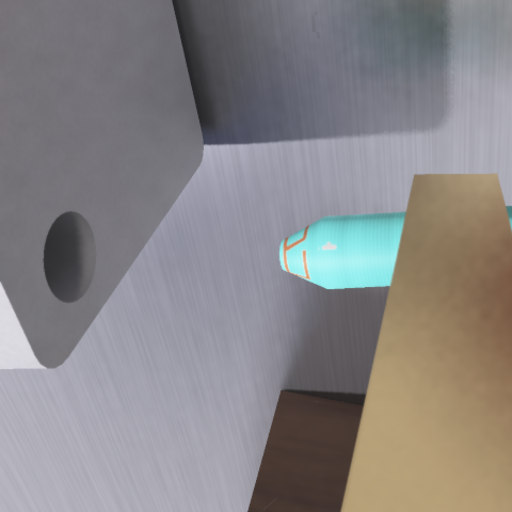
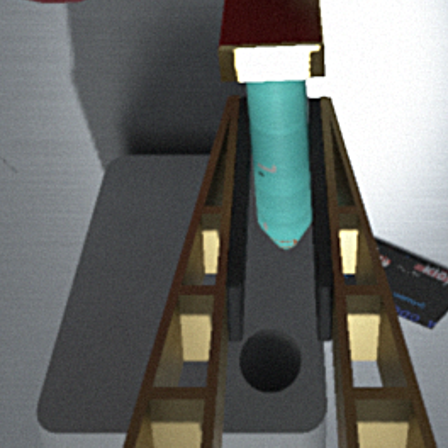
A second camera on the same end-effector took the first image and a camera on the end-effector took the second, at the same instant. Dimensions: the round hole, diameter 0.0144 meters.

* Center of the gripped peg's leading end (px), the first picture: (284, 255)
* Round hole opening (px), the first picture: (71, 256)
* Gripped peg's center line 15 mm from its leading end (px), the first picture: (373, 250)
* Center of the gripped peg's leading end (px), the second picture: (286, 238)
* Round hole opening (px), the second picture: (270, 359)
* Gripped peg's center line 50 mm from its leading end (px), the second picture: (274, 52)
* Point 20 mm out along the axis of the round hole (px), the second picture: (270, 298)
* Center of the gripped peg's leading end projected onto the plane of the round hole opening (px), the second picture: (286, 338)
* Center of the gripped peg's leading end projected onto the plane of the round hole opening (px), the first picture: (92, 257)

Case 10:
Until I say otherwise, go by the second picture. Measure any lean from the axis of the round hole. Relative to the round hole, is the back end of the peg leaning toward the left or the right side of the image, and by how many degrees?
Toward the left side, 3 degrees

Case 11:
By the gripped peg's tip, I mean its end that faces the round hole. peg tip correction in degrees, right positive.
-3

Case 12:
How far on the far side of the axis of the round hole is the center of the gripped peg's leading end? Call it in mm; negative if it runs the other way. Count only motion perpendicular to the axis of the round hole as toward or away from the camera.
5.0

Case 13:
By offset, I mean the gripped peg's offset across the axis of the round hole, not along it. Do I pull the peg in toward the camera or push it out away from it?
Pull it in toward the camera, 5.0 mm.

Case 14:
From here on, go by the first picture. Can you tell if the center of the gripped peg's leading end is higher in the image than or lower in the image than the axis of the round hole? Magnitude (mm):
Lower, 0.2 mm
